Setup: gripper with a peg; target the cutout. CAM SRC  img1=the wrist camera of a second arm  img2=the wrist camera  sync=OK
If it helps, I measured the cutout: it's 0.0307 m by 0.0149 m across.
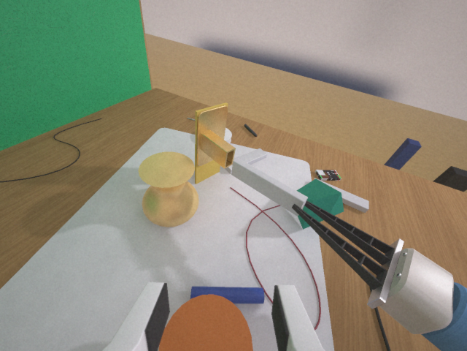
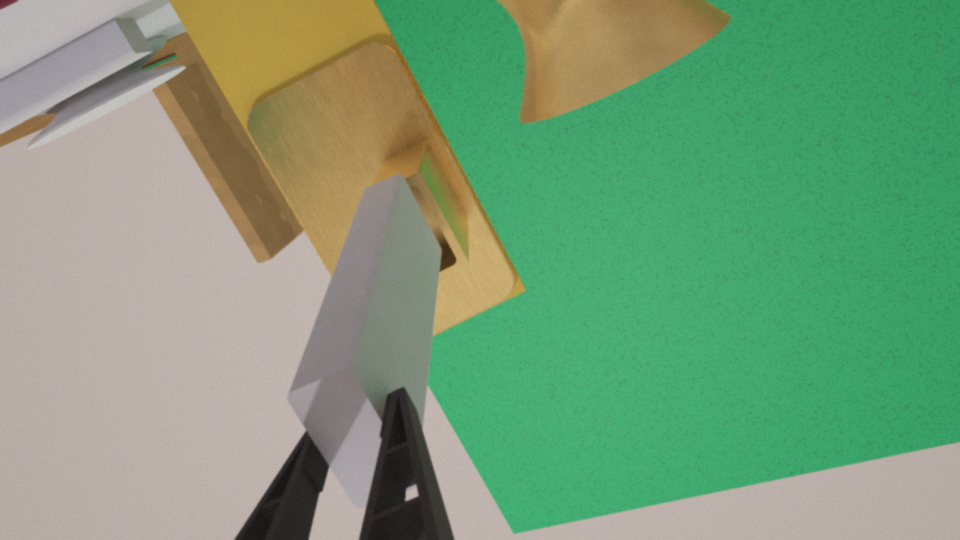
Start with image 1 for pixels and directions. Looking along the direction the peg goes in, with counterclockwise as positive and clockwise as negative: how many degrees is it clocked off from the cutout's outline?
-2°
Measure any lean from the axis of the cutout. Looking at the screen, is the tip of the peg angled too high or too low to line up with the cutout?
Too low
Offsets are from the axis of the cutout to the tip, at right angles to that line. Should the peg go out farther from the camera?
No
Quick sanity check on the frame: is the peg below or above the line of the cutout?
Below
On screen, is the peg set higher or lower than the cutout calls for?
lower
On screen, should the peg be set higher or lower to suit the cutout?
higher
